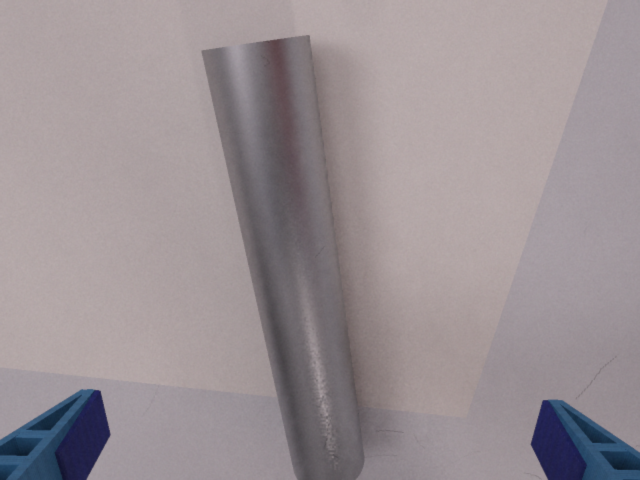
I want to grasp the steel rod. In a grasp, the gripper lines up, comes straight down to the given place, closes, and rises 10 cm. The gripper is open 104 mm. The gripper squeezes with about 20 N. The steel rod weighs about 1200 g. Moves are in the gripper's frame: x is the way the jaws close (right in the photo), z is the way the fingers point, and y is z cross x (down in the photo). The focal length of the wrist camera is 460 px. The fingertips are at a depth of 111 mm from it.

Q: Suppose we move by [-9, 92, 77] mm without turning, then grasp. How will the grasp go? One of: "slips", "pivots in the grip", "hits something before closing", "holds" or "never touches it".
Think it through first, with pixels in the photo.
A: Open fingertips: [192, 437] and [409, 442]
Their height above the table: 9 mm
Way in: clear.
The fingers overlap it by 25 mm from their tips.
Width at the pads: 34 mm
Once gripped, the pads press on it head-on.
Weight: about 1200 g
Center of mass: [299, 293], 87 mm horizontally from the middle of where it's gripped
That's more twist than the pads can resist.
Answer: pivots in the grip

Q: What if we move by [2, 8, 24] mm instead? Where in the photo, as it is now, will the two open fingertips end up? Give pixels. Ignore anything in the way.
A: [155, 372] and [504, 379]
